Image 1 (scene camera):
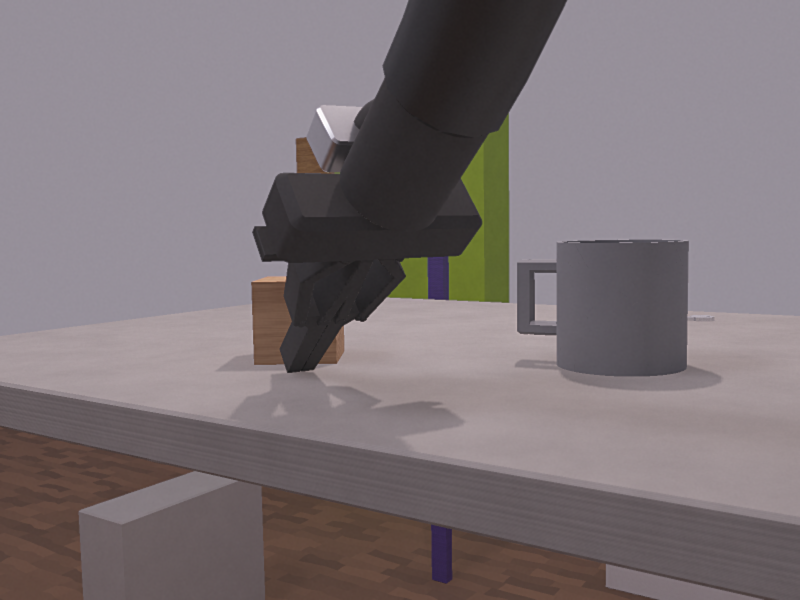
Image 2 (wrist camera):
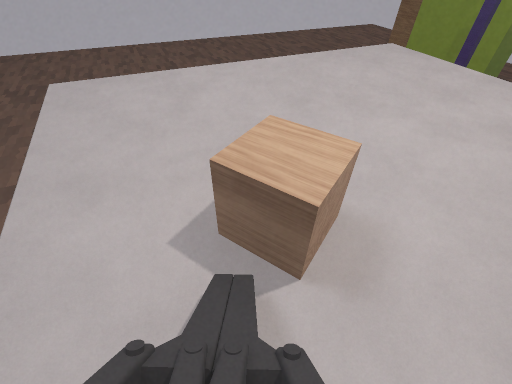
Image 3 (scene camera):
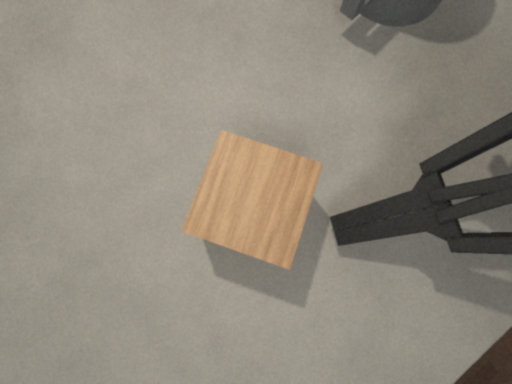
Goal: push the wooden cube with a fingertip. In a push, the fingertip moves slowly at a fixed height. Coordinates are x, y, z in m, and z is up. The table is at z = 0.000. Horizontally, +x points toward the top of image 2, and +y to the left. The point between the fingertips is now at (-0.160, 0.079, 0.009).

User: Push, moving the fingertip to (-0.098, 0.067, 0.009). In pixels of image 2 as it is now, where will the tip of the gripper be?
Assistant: (257, 204)

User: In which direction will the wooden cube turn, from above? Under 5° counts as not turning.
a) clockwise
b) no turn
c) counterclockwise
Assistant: a
